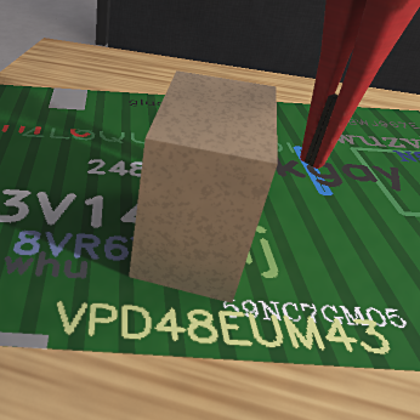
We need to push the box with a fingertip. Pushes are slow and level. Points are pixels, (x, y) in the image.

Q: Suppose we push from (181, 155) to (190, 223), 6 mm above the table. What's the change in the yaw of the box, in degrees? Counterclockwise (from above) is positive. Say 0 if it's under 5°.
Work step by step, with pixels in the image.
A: In the image, it goes mostly down.
The center of mass is at (202, 181). Projected to the push's height, it's at (192, 229).
The push's line passes through the center of mass.
Pushing down, through the center of mass, slides it with almost no turn.
Answer: 0
